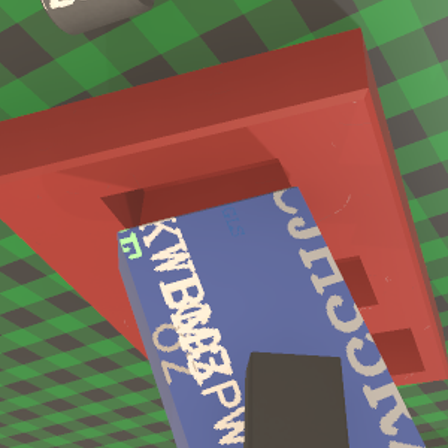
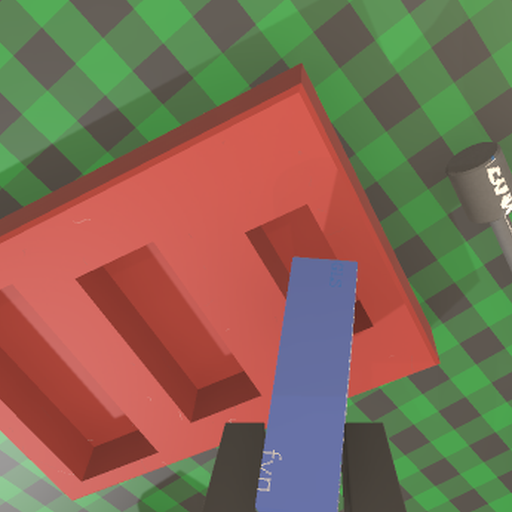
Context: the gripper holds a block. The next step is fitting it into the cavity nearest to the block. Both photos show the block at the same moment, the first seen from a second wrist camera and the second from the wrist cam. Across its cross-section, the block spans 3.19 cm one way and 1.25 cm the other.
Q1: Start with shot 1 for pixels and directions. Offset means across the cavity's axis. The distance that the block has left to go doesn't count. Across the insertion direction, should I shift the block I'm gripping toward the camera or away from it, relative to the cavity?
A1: I should shift it away from the camera.
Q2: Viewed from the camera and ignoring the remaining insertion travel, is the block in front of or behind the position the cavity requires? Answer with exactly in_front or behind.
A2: in_front
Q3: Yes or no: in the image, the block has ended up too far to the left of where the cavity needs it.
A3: No
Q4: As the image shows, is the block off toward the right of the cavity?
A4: Yes
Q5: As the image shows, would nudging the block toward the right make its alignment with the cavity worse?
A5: Yes
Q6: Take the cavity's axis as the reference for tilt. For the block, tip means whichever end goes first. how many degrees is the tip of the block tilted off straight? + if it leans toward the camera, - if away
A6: +7°
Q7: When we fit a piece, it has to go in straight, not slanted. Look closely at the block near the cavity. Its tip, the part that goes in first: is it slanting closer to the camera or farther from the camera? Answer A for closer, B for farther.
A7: A
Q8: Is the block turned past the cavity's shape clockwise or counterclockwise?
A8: clockwise
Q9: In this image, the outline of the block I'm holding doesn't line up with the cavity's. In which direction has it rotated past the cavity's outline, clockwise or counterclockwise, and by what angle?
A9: Clockwise, 27°.
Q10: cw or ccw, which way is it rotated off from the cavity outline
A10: cw
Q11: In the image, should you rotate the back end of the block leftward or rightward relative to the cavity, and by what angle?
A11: Leftward, 23°
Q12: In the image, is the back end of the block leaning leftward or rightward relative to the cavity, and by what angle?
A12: Rightward, 23°
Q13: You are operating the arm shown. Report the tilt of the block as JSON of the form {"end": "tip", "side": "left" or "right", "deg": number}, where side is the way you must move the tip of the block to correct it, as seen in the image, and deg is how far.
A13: {"end": "tip", "side": "right", "deg": 23}
